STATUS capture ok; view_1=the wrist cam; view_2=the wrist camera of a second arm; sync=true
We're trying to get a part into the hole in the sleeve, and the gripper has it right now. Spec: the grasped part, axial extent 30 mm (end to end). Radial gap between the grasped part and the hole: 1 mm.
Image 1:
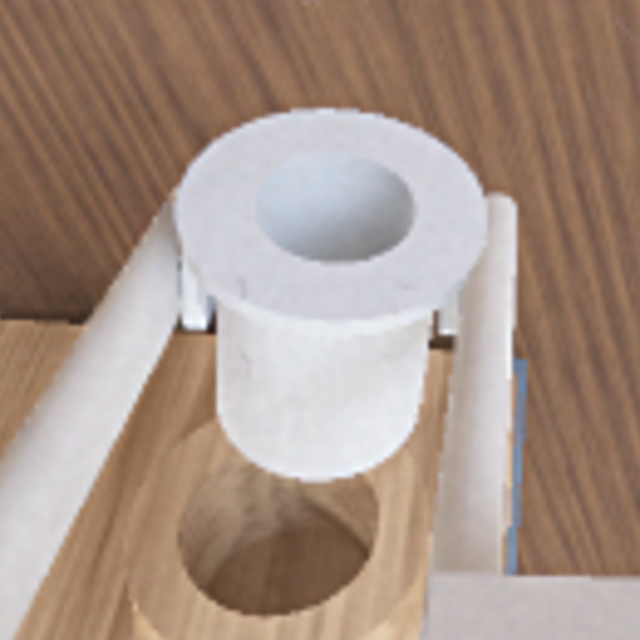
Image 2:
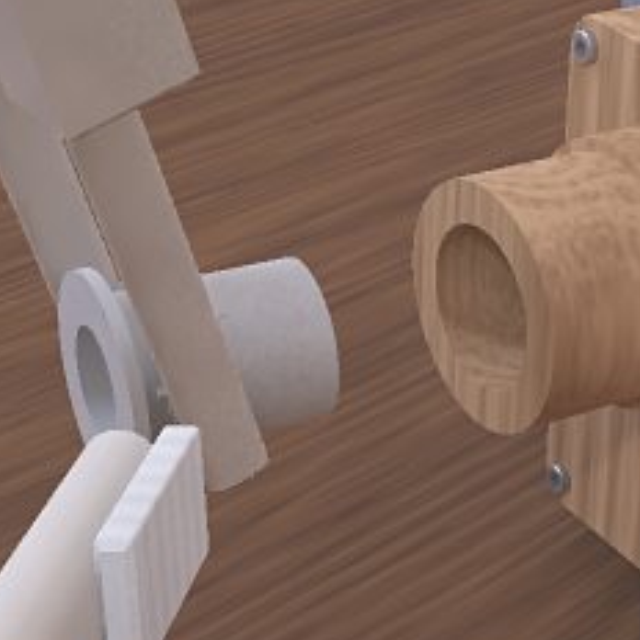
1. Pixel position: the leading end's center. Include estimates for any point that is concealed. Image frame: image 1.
[319, 394]
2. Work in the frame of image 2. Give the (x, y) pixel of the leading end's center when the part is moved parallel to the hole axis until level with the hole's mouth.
[458, 298]
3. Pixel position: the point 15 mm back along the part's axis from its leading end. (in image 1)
[327, 305]
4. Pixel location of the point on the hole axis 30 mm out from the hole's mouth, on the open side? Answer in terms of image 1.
[263, 371]
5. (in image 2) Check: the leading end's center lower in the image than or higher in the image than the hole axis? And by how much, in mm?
2.0 mm higher
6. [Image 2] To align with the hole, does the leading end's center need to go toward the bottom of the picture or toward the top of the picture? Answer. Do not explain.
Down
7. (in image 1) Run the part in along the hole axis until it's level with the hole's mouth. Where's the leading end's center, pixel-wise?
[328, 517]
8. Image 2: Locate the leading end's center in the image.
[306, 337]
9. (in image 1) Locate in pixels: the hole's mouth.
[280, 523]
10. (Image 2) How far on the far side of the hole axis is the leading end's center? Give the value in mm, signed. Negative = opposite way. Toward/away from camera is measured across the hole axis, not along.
5.6
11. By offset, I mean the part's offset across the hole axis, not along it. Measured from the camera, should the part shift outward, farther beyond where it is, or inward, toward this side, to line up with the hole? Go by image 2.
Inward
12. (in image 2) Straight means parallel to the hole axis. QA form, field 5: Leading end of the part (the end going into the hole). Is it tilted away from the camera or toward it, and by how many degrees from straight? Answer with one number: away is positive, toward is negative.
-5°
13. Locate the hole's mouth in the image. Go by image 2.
[480, 307]
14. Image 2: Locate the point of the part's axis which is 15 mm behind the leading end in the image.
[202, 360]
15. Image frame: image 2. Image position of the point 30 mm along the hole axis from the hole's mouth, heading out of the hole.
[293, 355]
